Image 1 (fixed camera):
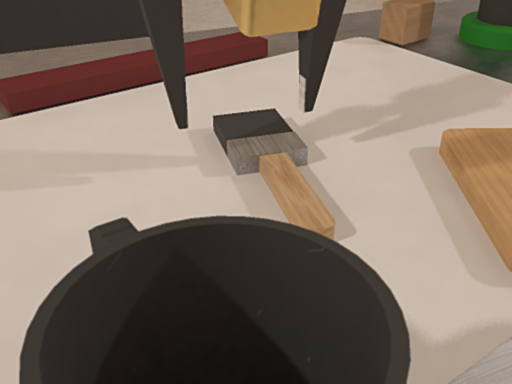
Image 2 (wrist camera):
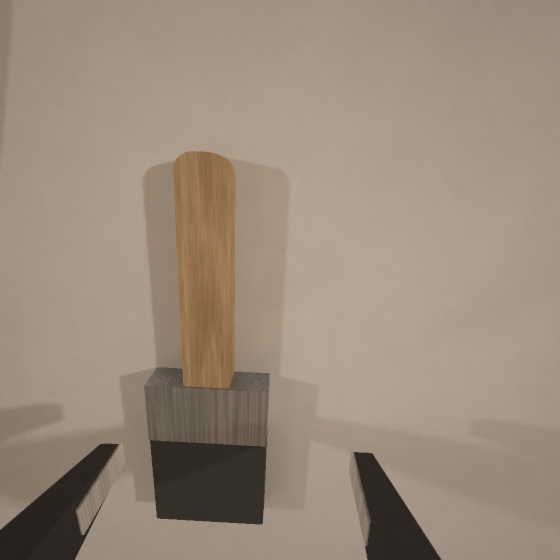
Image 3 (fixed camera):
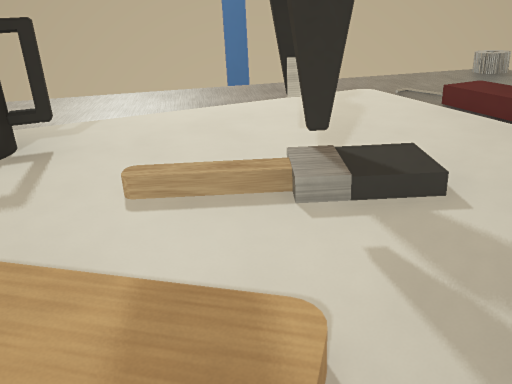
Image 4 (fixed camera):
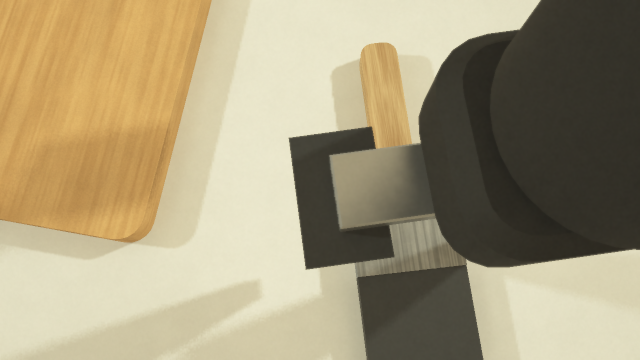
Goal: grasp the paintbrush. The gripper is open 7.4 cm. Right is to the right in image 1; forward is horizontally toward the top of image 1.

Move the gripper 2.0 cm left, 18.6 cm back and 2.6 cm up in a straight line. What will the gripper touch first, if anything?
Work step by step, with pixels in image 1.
Path of the gripper's tip: (245, 118) to (173, 283)
Height above the table: 3.5 cm to 6.1 cm
Nothing is in the way.
Answer: Nothing
